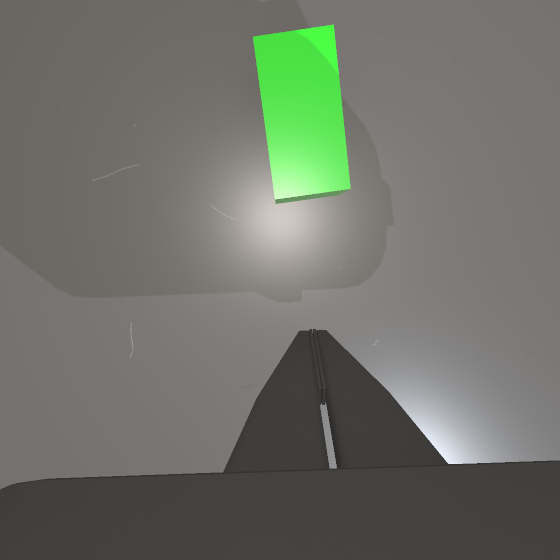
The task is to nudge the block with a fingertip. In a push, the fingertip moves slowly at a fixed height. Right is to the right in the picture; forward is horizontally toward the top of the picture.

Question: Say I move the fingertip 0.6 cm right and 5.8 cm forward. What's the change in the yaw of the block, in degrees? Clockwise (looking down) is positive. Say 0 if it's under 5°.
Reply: -9

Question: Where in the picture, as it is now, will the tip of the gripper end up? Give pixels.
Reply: (334, 162)
